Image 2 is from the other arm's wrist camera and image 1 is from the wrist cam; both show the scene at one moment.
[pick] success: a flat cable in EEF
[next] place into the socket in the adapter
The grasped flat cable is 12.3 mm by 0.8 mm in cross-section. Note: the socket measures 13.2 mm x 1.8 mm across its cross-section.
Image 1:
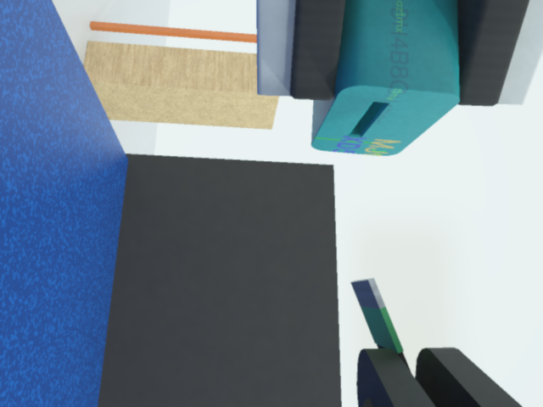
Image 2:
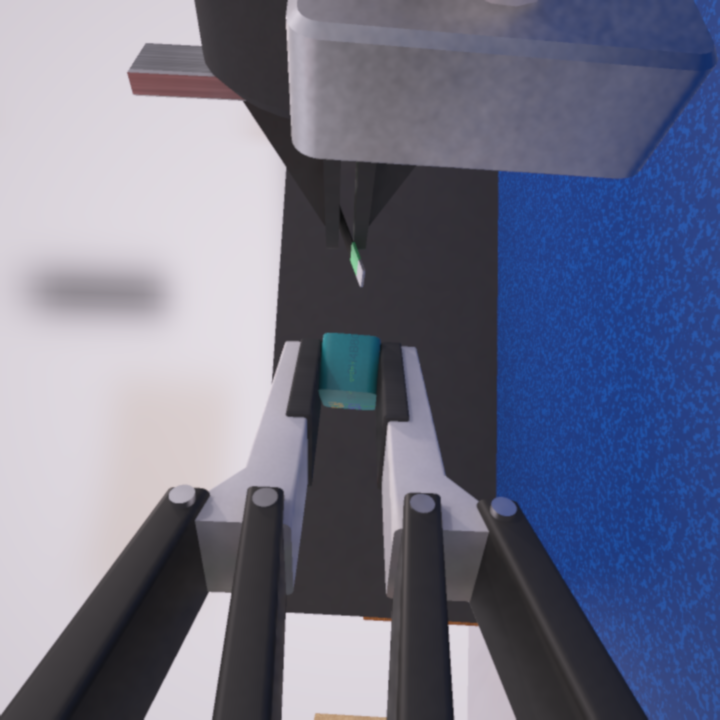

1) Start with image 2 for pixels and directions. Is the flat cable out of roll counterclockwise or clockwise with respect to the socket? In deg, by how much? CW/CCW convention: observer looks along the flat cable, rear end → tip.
4° counterclockwise
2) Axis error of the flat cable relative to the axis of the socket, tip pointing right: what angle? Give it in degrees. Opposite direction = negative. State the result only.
24
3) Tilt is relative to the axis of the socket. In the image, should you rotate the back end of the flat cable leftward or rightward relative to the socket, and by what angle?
Rightward, 24°
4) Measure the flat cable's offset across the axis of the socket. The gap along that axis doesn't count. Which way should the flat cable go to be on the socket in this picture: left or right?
right
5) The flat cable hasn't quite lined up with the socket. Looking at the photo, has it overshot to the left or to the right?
It has overshot to the left.
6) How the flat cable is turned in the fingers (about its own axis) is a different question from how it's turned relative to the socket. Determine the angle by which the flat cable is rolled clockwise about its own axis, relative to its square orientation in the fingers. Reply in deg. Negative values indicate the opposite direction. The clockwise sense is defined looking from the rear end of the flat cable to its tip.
0
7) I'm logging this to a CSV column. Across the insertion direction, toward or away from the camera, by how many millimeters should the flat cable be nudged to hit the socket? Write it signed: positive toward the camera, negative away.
4
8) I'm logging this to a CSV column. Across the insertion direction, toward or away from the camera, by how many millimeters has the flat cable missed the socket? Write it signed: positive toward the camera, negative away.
-4
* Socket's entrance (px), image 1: (366, 121)
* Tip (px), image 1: (361, 280)
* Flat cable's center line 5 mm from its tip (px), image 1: (374, 313)
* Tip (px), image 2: (362, 279)
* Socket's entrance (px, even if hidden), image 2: (358, 346)
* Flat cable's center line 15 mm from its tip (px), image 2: (347, 238)
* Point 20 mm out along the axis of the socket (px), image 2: (364, 284)
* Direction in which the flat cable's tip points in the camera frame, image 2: [0.33, 0.91, -0.23]
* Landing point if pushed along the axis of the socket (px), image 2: (356, 349)
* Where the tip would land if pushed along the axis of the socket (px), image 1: (364, 130)
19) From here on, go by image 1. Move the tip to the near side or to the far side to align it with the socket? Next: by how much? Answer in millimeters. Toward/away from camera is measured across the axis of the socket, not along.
4 mm to the near side
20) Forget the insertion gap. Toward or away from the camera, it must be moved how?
Toward the camera
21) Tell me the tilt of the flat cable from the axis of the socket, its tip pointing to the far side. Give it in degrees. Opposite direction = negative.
-6
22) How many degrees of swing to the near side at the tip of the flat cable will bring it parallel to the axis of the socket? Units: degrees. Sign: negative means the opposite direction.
-6
